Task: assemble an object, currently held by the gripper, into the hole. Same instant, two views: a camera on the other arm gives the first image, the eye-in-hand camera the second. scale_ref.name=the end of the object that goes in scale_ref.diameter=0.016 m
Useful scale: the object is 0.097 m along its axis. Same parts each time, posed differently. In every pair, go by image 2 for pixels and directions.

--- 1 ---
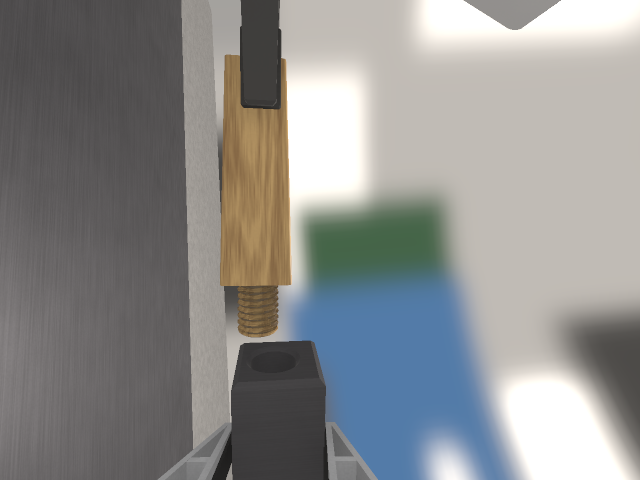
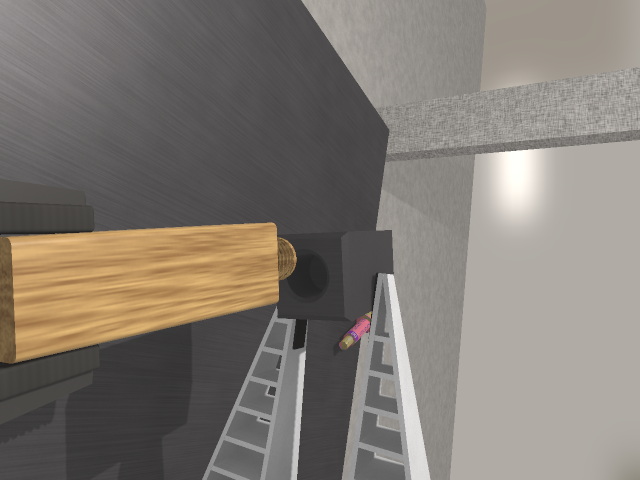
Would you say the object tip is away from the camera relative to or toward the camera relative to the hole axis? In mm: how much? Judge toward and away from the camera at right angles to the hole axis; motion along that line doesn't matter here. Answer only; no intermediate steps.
away, 4.8 mm

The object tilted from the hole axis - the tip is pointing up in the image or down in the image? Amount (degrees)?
0°

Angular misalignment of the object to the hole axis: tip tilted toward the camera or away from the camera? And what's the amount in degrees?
0°
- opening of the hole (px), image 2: (304, 276)
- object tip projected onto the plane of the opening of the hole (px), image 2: (289, 256)

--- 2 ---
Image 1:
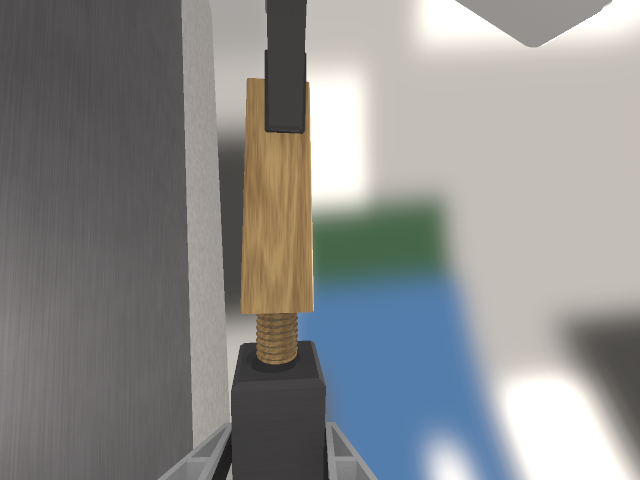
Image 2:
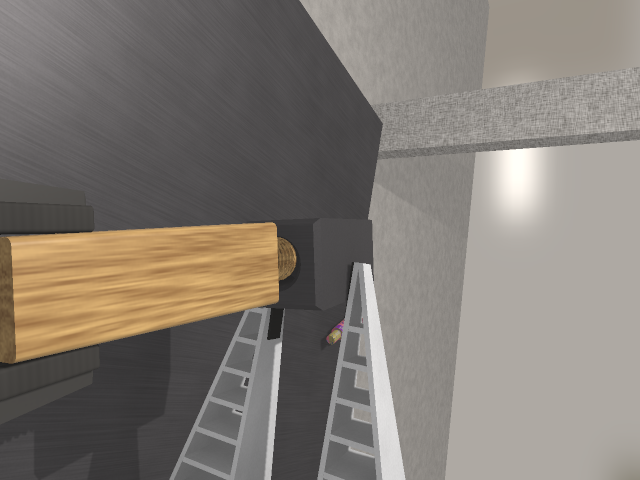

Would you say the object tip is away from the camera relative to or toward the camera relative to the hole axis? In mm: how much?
toward, 1.6 mm

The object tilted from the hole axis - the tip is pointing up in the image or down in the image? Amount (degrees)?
0°

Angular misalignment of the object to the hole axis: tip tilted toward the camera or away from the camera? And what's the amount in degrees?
0°
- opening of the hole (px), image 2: (276, 263)
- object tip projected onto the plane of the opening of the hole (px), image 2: (279, 258)

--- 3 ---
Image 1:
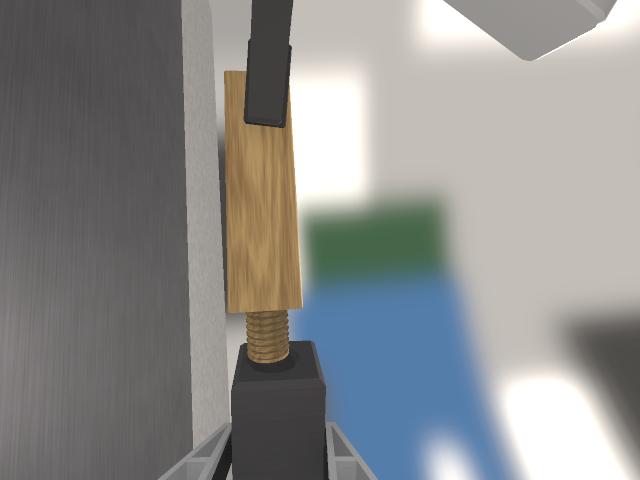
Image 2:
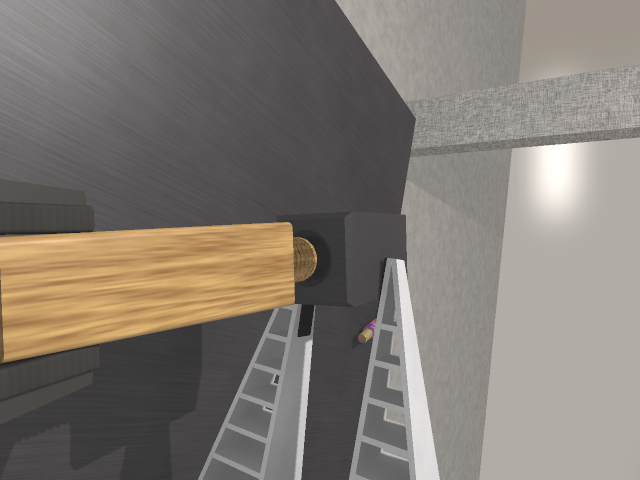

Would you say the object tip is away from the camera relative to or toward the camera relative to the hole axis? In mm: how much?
away, 1.8 mm

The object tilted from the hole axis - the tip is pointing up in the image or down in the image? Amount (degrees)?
0°

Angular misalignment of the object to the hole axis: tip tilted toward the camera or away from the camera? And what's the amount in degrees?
toward, 2°
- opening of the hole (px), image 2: (306, 258)
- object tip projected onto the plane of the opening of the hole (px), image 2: (302, 258)

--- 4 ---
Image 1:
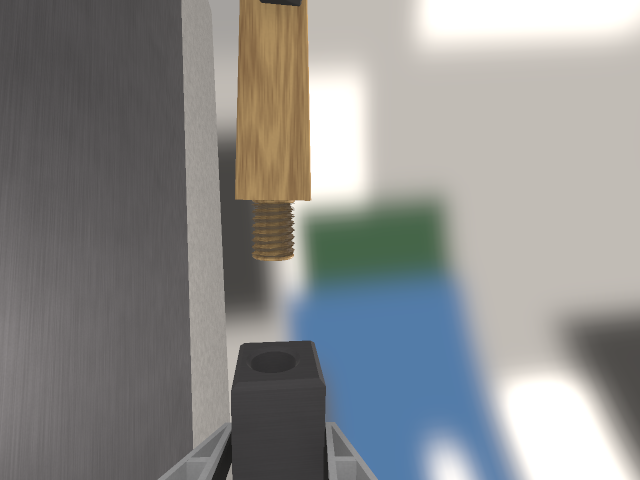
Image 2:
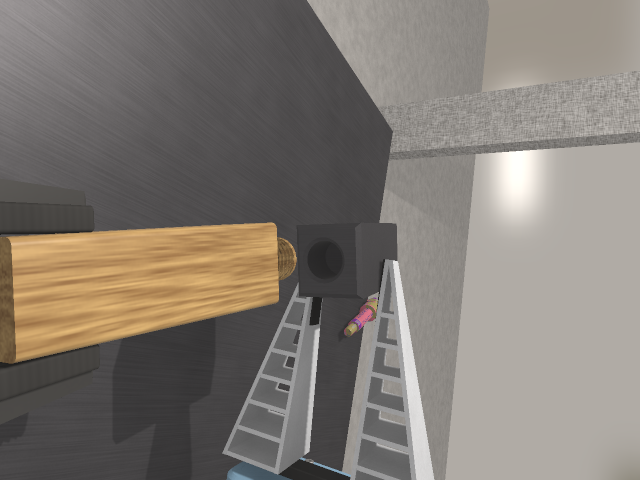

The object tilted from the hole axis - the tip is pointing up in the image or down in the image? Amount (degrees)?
0°

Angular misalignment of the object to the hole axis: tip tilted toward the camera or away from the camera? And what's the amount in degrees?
0°
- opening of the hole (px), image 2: (323, 260)
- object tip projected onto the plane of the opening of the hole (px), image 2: (322, 252)

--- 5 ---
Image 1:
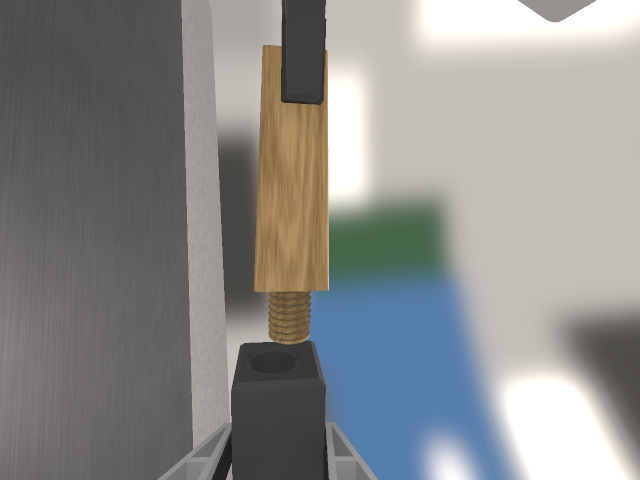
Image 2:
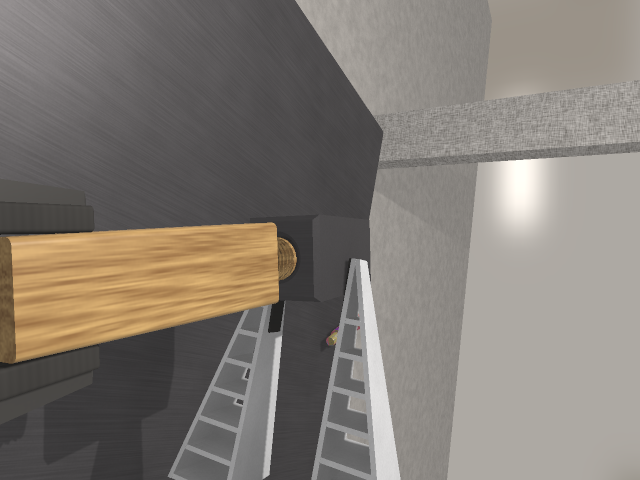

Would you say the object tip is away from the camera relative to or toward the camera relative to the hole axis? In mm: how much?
toward, 5.9 mm

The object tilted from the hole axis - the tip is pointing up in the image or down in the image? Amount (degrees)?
up, 1°

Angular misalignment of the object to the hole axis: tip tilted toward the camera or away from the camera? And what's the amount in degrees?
0°
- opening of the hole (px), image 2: (277, 257)
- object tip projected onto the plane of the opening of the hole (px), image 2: (290, 257)

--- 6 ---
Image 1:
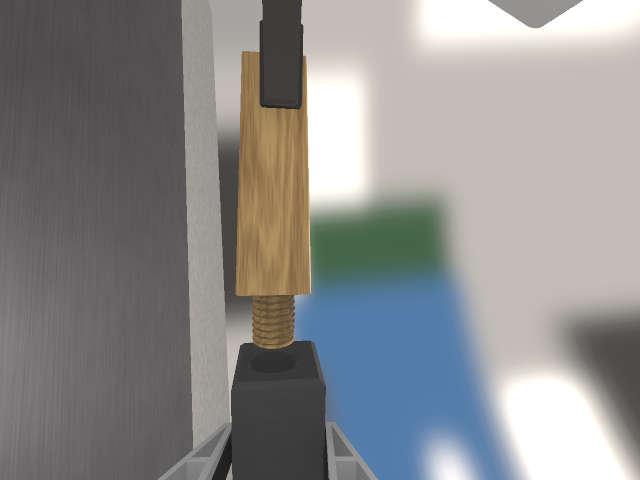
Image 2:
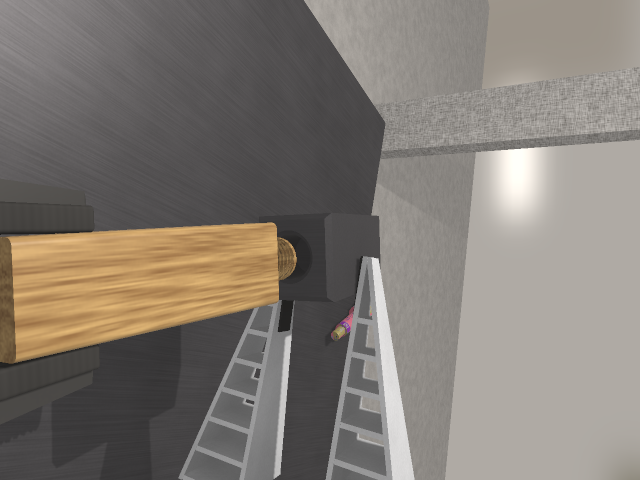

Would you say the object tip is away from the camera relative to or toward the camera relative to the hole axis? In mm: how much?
0.0 mm

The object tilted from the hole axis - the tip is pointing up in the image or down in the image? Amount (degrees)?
0°

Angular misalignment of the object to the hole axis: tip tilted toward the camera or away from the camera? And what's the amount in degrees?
0°
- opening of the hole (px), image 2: (288, 257)
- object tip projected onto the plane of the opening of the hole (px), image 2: (288, 257)
